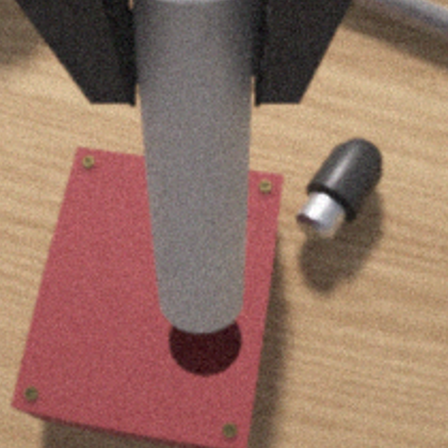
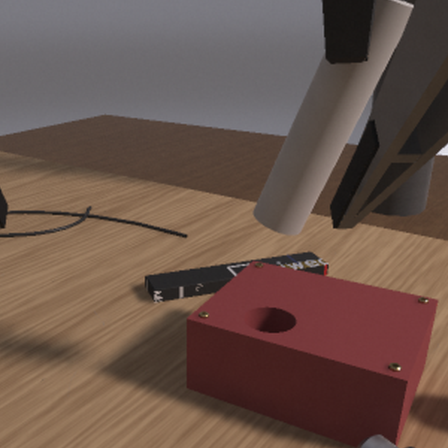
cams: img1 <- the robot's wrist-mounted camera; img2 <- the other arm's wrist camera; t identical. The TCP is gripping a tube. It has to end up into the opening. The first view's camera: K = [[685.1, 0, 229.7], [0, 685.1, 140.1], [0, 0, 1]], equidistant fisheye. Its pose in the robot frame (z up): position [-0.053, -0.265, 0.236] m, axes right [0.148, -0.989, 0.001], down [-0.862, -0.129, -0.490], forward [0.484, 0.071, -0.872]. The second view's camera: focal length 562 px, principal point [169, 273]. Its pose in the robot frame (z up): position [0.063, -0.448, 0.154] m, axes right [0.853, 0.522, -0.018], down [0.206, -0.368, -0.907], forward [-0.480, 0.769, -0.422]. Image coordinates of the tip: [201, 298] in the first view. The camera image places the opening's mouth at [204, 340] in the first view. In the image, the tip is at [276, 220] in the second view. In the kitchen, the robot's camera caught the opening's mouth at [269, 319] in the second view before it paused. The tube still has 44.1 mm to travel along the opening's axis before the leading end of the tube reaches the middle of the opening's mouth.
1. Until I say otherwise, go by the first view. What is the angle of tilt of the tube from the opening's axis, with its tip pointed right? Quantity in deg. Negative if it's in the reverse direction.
-1
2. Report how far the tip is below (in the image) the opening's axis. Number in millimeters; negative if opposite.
-0.3
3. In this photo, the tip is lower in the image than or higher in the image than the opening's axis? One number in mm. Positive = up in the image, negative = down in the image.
0.3
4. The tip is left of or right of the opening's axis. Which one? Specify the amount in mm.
0.6 mm right
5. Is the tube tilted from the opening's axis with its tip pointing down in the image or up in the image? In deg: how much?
21° down
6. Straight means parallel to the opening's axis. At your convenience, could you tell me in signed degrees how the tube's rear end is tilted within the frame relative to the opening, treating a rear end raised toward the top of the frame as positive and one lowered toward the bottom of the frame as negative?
+21°
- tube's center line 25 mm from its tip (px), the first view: [198, 226]
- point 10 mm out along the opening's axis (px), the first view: [203, 332]
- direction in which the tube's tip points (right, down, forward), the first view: [-0.01, 0.77, 0.64]
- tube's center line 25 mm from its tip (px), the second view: [304, 163]
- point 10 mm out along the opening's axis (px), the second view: [271, 298]
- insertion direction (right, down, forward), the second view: [0.02, 0.91, 0.42]
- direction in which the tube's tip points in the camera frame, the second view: [-0.30, 0.79, 0.53]
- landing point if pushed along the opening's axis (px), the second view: [270, 320]
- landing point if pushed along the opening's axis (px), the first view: [206, 339]
